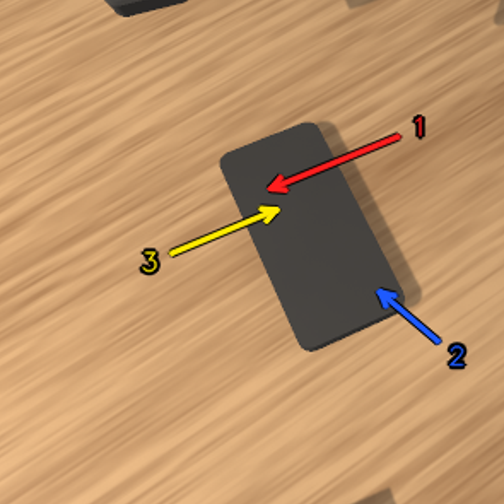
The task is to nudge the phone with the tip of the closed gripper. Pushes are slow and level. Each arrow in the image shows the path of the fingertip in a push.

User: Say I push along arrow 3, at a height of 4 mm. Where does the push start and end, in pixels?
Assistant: From [171, 253] to [276, 209]

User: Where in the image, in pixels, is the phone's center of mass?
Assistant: [309, 230]

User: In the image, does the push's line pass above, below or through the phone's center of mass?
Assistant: Above it

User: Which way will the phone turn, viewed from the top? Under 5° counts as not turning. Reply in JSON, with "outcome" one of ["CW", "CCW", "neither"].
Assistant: {"outcome": "CW"}
